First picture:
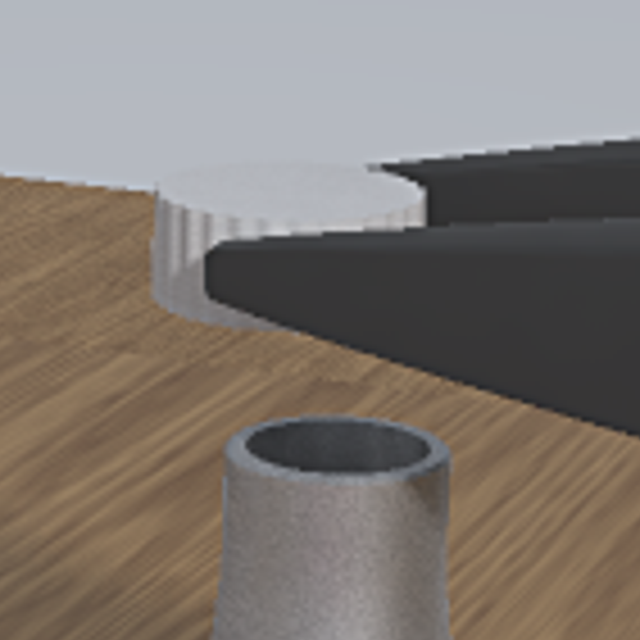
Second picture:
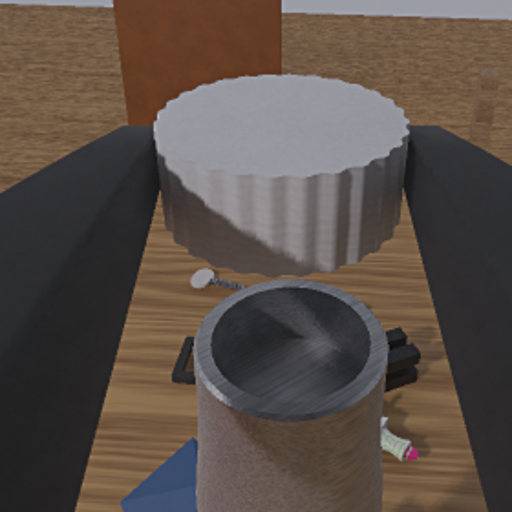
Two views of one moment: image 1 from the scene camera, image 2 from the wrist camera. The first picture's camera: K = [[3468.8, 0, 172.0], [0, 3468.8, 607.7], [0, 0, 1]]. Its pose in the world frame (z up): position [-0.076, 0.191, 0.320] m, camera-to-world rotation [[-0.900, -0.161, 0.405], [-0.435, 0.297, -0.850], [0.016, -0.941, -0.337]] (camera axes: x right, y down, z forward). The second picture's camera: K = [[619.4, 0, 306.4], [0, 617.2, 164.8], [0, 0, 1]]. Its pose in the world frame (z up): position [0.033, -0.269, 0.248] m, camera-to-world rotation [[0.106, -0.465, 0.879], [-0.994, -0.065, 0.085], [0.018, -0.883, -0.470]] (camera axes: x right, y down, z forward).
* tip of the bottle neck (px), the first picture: [337, 446]
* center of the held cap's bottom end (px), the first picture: [286, 297]
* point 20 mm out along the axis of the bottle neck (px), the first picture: [342, 314]
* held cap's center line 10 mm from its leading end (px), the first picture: [288, 229]
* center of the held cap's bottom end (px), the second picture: [282, 204]
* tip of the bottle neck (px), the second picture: [291, 338]
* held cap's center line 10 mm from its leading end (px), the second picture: [282, 150]
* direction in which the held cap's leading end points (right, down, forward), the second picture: [-0.02, 0.88, 0.47]
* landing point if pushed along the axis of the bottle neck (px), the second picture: [282, 306]
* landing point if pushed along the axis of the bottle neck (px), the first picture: [282, 443]
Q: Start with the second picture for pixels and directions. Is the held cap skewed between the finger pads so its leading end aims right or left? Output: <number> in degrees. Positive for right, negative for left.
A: 0
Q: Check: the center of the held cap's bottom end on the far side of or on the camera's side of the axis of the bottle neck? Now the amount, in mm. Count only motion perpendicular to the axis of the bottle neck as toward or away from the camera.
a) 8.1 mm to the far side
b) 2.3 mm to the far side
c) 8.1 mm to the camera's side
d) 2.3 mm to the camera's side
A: a
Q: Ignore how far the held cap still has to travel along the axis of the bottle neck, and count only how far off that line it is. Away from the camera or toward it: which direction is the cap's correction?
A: Toward the camera.
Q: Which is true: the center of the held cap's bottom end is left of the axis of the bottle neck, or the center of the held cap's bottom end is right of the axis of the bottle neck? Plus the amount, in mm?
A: 1.5 mm left
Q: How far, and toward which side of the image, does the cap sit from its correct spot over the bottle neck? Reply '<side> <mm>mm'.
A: left 1.5mm
